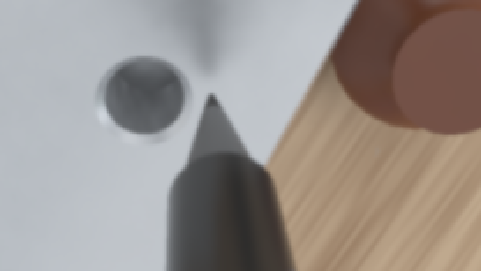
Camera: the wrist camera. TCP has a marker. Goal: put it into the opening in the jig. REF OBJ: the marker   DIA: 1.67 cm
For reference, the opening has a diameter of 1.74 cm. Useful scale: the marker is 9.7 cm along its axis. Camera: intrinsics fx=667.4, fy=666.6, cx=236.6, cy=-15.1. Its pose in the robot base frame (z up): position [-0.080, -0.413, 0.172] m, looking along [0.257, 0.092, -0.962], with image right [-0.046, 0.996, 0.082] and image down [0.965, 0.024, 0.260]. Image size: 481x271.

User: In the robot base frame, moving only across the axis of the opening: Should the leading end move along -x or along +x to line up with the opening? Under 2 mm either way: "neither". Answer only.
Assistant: +x
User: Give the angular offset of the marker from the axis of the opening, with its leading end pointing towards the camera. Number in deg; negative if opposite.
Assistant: 0
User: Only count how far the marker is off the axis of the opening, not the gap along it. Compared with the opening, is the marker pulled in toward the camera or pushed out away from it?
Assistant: Pulled in
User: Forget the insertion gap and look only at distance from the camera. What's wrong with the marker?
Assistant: Too close to the camera.
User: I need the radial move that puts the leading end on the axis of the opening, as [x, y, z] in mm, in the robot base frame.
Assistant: [4.0, -13.9, 0.0]
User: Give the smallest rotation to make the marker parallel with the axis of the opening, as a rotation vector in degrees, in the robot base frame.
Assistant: [0, 0, 0]
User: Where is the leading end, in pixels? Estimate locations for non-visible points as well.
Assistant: (211, 97)
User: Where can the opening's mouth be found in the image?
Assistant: (144, 101)
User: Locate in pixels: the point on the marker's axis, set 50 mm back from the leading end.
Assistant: (228, 255)
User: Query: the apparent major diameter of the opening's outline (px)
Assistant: 82 px
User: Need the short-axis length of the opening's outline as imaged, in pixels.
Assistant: 74 px
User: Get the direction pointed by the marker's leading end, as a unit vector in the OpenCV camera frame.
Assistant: [-0.08, -0.26, 0.96]
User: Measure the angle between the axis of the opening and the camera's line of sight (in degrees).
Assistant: 25 deg
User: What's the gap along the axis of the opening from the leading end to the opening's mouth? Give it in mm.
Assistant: 6.1 mm
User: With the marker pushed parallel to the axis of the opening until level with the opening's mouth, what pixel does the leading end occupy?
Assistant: (210, 85)
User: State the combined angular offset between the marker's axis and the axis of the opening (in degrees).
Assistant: 0 deg
